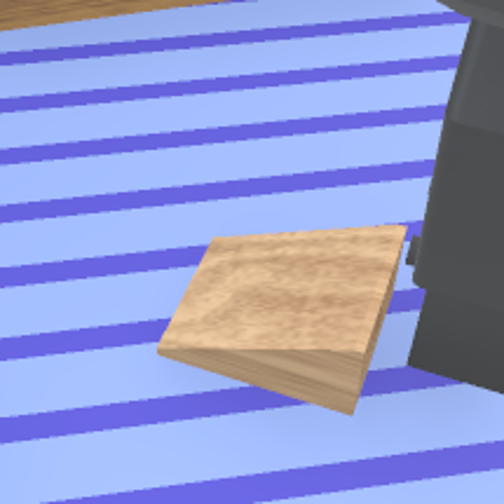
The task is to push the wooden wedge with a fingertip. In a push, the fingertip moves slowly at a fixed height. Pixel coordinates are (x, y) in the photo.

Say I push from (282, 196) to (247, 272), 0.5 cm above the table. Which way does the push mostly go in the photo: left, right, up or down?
down

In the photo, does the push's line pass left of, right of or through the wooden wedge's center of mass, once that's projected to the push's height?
Left of it

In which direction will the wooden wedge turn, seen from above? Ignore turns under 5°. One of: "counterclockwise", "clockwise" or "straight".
counterclockwise
